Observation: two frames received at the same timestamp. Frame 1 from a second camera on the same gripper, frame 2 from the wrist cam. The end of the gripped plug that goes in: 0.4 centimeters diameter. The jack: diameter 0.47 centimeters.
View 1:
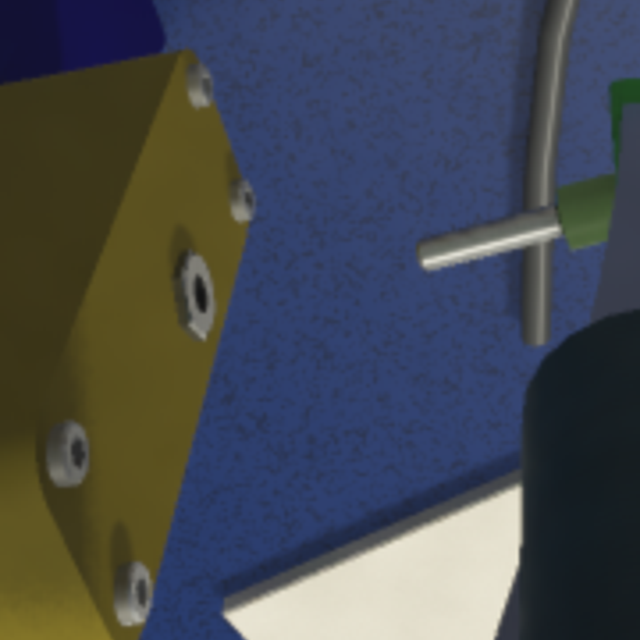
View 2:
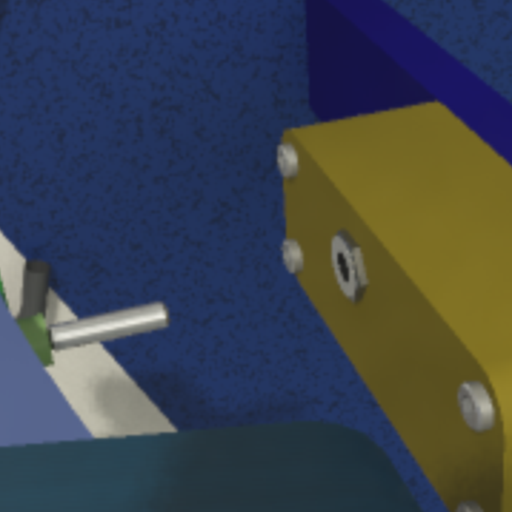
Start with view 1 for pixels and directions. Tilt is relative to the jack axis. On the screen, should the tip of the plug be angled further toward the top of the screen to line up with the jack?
Yes
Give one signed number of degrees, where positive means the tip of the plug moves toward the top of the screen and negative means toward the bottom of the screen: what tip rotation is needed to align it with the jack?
3
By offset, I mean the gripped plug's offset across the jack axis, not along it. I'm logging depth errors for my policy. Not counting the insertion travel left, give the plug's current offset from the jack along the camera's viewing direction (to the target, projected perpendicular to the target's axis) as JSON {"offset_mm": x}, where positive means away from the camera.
{"offset_mm": -2}
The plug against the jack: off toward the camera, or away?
toward the camera
